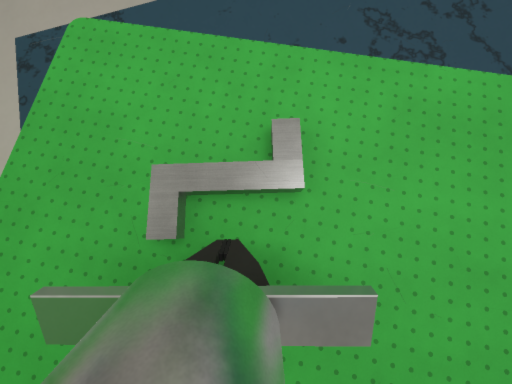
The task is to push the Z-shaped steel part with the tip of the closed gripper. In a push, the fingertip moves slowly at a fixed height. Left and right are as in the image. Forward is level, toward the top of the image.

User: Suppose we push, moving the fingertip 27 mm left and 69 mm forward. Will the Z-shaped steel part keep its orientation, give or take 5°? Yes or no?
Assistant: No
